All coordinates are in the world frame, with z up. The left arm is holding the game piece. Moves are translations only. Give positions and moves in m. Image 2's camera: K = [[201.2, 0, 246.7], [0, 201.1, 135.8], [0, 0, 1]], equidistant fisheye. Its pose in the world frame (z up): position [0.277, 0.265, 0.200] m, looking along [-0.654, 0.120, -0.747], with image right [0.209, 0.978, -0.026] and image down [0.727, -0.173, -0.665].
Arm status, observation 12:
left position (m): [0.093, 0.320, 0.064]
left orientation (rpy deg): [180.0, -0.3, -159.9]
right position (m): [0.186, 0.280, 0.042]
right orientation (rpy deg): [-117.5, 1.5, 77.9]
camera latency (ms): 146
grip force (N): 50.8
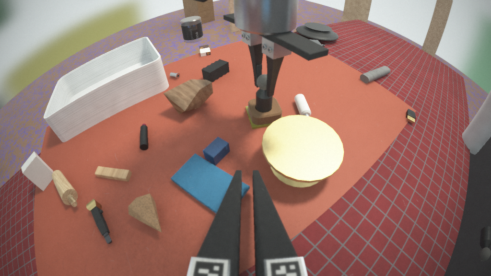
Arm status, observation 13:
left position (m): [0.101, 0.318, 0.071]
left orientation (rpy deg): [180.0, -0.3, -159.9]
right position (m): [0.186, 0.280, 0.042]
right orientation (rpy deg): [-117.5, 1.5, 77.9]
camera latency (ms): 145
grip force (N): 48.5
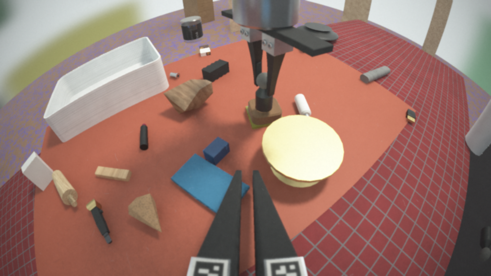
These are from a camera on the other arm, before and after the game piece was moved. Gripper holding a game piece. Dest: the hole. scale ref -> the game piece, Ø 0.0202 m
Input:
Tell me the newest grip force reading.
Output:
48.5 N
